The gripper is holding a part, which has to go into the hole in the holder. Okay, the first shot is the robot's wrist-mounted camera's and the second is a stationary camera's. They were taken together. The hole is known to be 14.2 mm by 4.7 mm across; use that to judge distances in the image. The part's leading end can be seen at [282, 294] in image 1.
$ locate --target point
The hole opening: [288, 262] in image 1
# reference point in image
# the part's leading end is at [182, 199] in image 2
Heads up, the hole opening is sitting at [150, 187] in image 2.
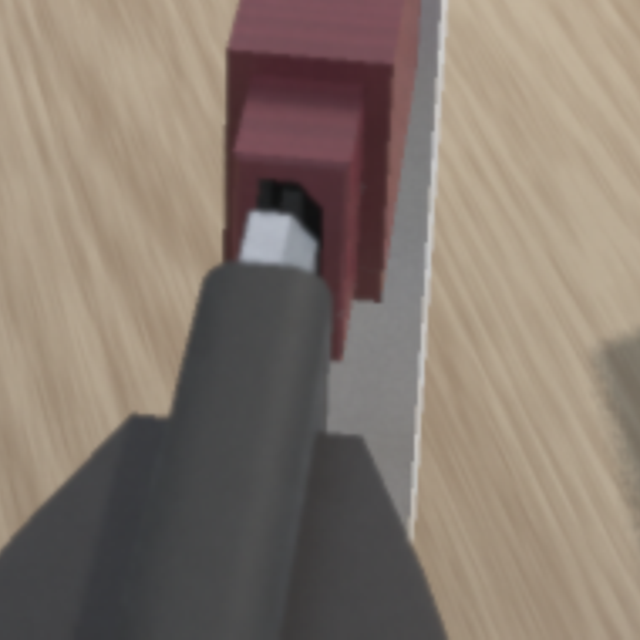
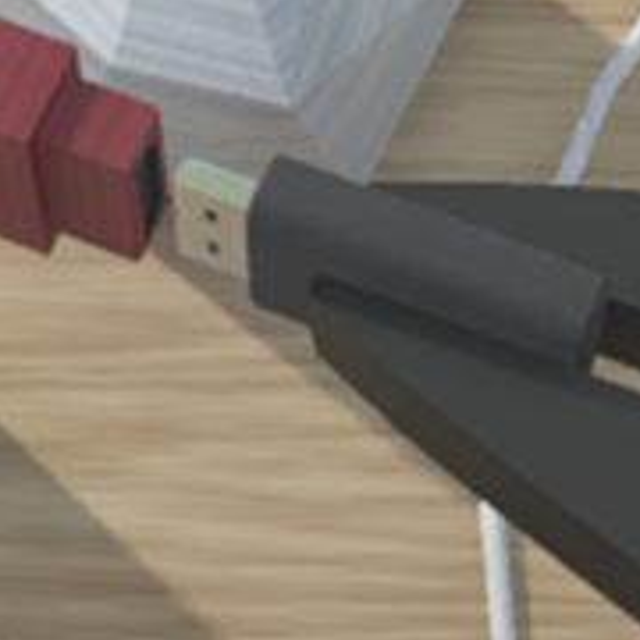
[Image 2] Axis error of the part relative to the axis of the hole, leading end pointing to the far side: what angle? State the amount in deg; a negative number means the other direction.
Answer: 0.0

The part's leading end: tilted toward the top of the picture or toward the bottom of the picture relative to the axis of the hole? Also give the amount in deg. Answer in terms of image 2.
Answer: 0.0 deg
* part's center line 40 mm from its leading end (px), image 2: [543, 336]
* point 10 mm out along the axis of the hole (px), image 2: [239, 221]
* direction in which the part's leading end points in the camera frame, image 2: [-0.92, -0.37, 0.11]
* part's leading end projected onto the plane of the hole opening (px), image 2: [150, 187]
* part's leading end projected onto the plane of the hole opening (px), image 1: [288, 262]
